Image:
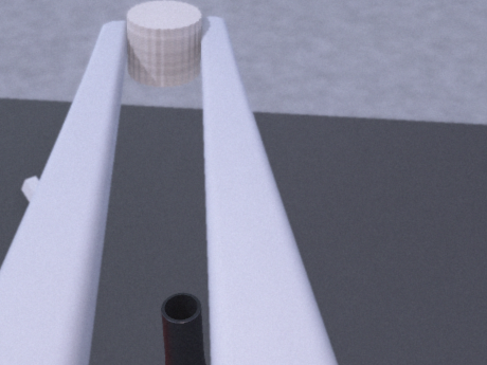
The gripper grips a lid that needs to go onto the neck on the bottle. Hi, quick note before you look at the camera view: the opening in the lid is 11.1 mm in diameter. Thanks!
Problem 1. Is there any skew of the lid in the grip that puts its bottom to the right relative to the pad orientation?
No
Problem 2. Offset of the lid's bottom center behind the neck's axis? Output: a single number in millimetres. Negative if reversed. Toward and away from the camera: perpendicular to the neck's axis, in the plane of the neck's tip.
-4
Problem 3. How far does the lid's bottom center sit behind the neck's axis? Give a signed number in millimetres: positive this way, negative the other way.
-4
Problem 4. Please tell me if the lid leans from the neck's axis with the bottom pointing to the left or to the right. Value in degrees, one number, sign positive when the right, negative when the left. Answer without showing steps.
-3.9
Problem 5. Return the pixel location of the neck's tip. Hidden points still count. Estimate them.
(181, 307)
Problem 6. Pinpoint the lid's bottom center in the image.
(164, 70)
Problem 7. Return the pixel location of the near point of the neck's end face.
(182, 322)
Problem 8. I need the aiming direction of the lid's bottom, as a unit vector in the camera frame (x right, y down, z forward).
[-0.03, 0.93, 0.36]
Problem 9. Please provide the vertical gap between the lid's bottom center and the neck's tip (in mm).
71
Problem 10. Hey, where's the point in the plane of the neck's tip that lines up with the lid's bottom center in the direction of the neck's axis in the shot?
(182, 319)
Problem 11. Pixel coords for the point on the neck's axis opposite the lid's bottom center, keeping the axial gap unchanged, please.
(163, 61)
